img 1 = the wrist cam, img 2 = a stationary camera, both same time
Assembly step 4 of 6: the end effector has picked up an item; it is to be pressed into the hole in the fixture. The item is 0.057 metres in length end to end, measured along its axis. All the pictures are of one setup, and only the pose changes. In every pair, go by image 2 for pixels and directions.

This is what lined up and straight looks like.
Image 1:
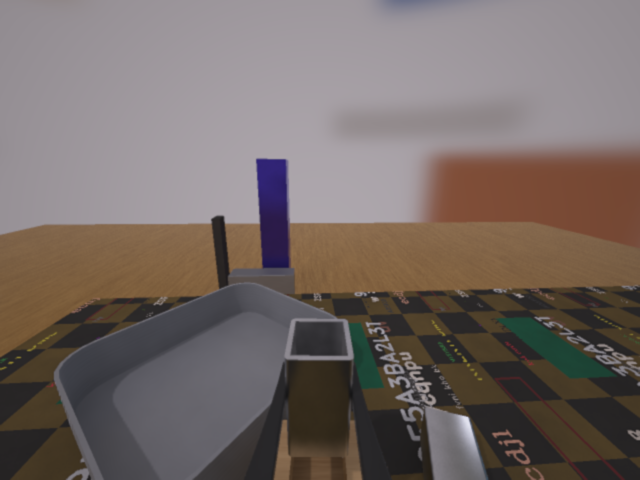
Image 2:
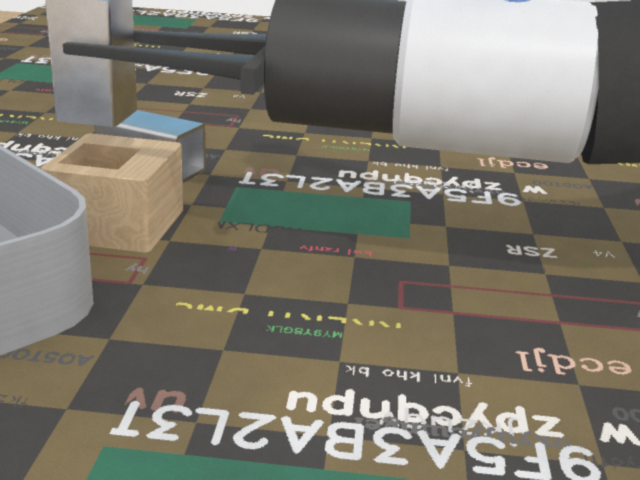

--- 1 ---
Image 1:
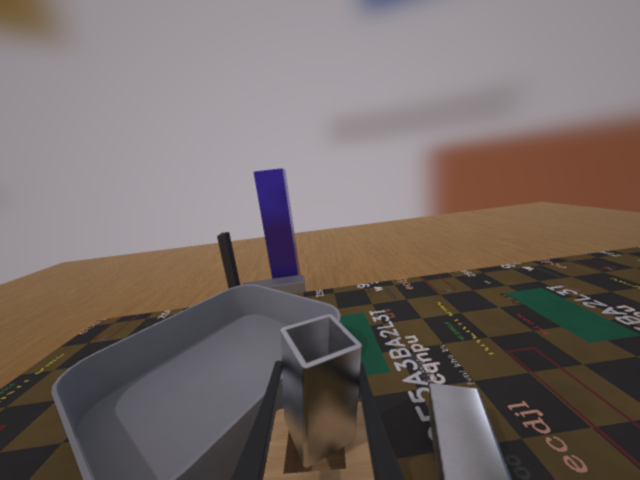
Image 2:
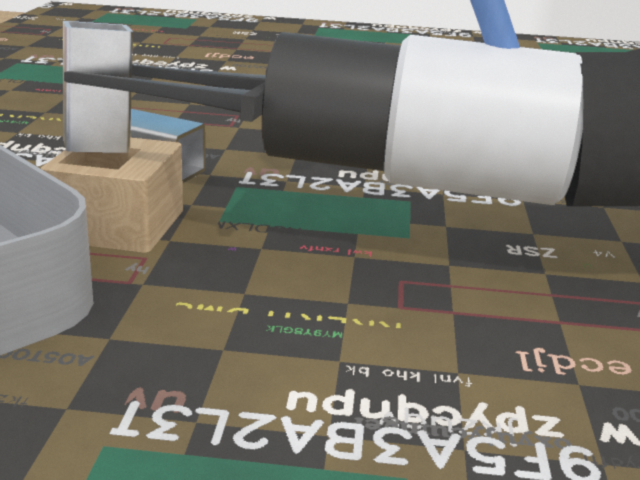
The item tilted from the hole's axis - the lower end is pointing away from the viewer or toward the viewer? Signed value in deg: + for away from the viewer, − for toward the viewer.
-6
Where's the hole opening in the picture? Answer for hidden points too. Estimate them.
[100, 155]
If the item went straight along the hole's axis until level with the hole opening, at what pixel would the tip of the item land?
[96, 153]

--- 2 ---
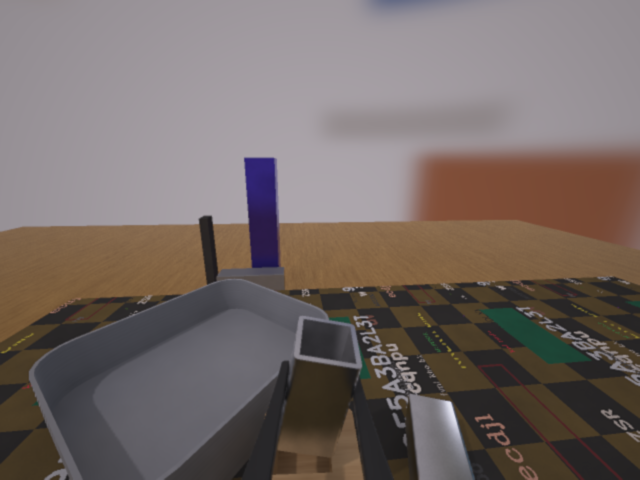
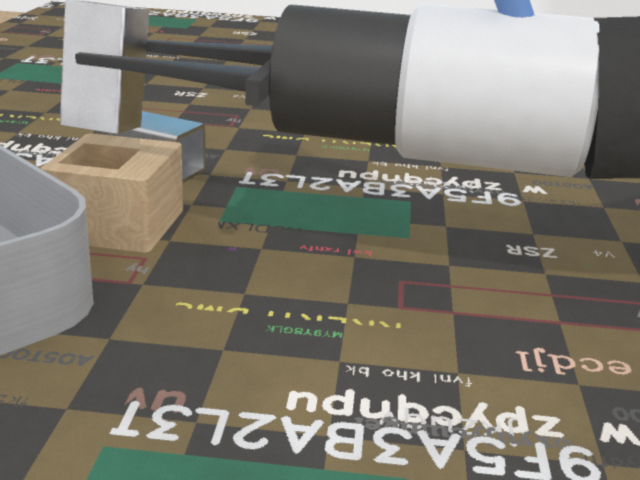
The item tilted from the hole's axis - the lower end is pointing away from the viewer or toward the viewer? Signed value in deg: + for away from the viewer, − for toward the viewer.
-9
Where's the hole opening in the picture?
[100, 155]
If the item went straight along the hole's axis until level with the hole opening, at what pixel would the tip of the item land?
[103, 154]

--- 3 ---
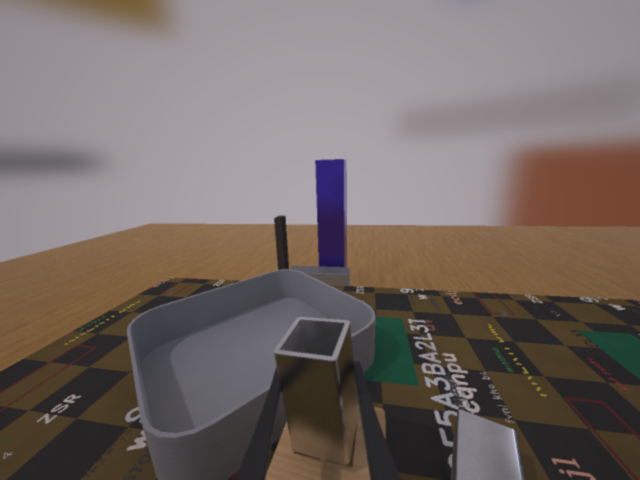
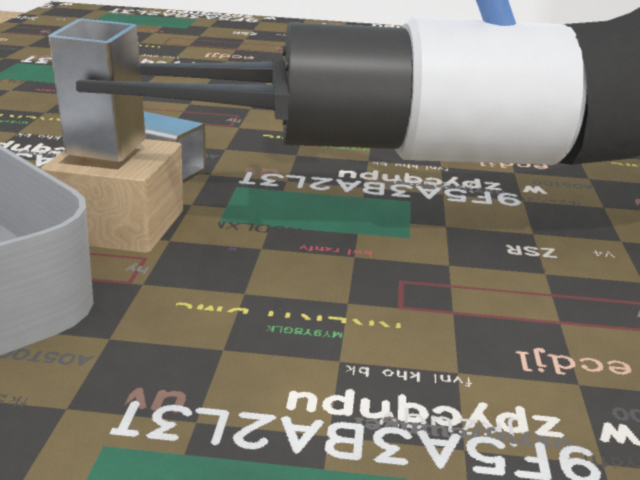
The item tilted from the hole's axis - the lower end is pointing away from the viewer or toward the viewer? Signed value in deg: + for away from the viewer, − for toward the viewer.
5
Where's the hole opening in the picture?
[100, 155]
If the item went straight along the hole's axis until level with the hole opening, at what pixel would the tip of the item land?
[107, 156]

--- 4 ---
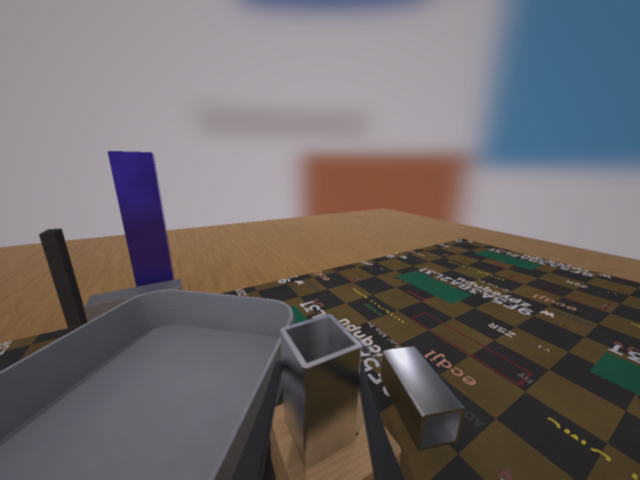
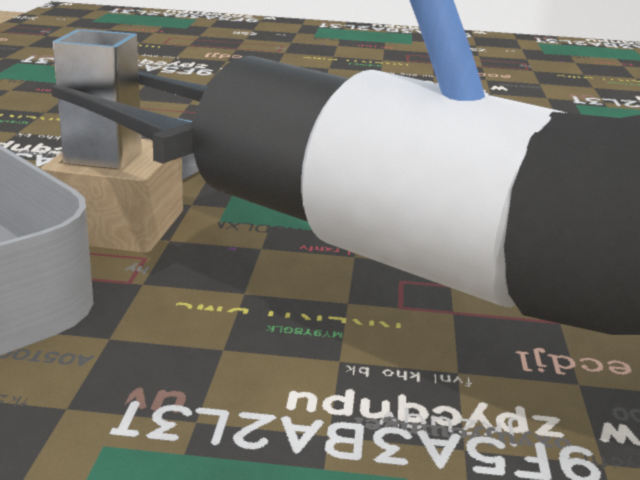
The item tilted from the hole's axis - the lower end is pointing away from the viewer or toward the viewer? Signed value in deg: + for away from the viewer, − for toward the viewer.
0
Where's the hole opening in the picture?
[100, 155]
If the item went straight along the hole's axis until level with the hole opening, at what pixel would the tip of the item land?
[103, 158]

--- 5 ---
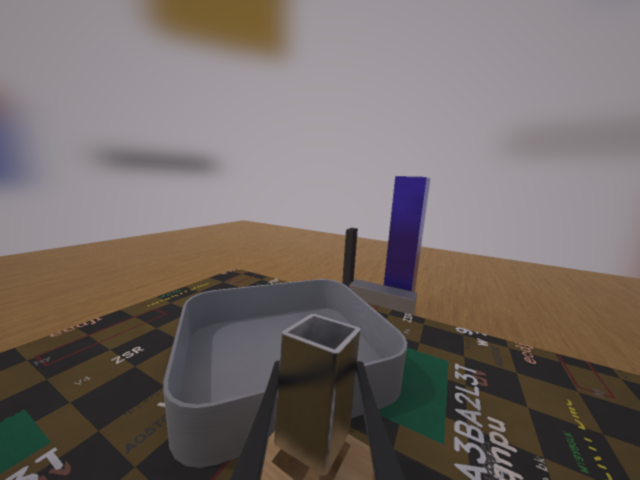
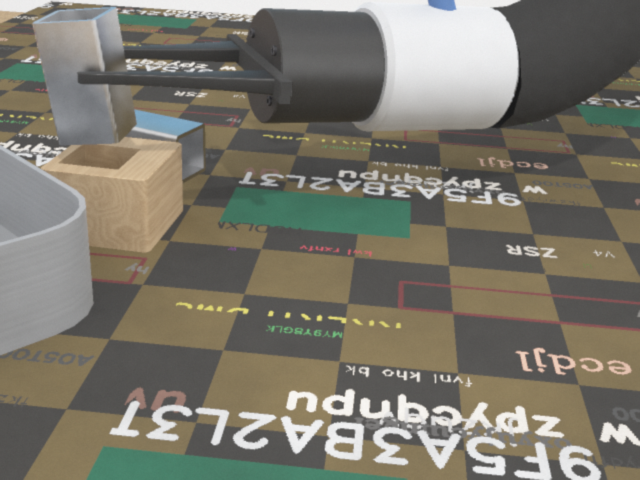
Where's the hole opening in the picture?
[100, 155]
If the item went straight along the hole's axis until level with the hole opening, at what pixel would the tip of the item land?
[100, 155]
